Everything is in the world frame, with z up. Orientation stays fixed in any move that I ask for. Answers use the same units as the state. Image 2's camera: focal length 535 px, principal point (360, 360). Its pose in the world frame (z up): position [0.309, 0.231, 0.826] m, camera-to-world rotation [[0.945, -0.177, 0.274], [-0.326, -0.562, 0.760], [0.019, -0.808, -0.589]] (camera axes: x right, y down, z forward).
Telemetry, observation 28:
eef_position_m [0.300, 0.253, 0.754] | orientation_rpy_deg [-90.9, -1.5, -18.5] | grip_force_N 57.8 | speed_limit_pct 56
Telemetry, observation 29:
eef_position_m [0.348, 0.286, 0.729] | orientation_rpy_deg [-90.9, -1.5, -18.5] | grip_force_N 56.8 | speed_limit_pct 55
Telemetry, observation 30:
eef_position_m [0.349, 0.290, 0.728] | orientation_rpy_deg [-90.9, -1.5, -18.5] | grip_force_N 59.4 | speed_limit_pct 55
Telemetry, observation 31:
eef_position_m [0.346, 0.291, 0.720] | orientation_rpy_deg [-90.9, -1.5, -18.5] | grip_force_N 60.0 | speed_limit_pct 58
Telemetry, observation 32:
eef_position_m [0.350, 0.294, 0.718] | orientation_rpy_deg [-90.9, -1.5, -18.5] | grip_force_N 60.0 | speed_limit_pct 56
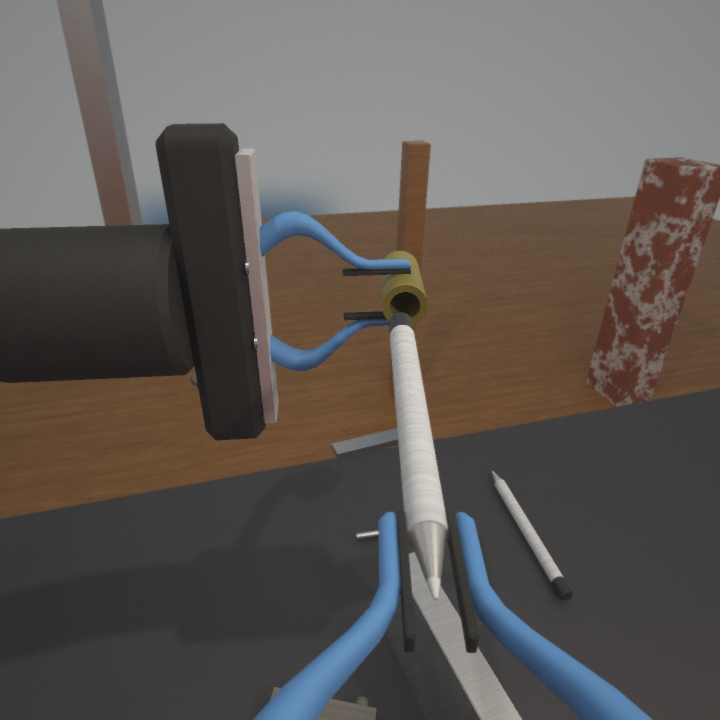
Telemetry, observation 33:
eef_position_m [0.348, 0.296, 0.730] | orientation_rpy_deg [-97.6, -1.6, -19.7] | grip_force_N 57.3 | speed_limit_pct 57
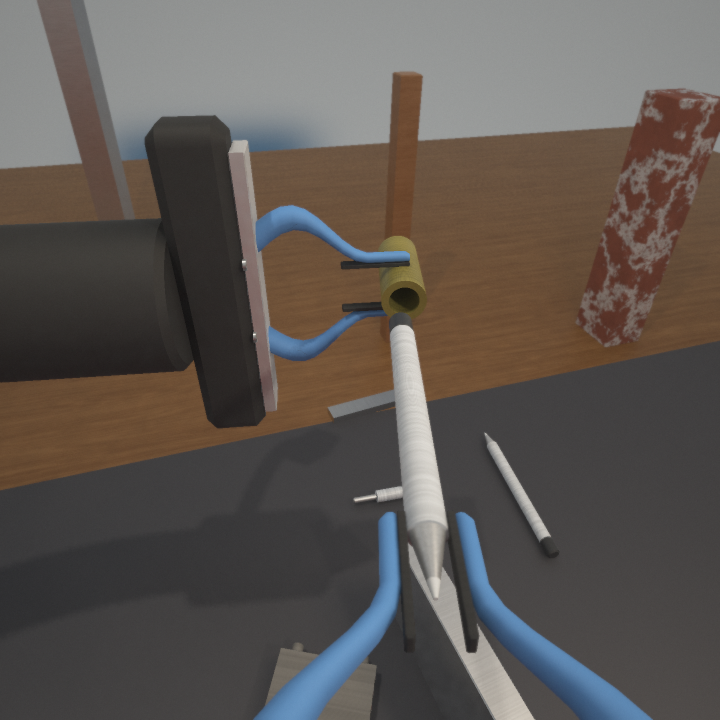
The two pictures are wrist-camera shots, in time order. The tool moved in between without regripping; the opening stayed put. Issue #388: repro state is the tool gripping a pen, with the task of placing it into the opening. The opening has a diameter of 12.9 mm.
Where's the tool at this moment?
[0.348, 0.296, 0.730]
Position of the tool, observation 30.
[0.349, 0.290, 0.728]
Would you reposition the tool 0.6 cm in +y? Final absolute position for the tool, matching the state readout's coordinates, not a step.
[0.348, 0.302, 0.730]
